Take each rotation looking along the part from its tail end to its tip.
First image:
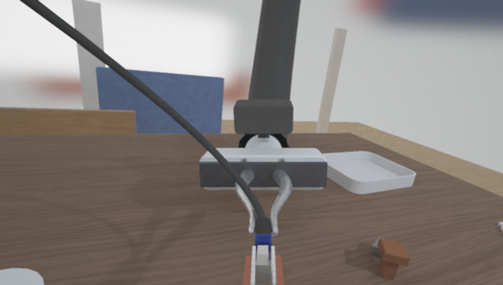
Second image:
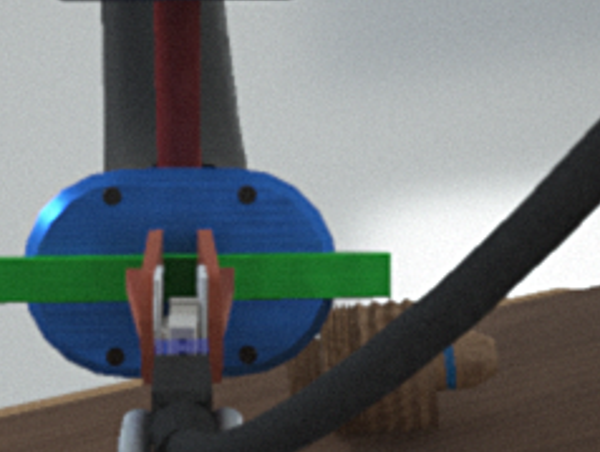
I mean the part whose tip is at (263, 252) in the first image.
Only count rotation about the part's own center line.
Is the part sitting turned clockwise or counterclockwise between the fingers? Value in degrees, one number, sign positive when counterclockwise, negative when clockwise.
0
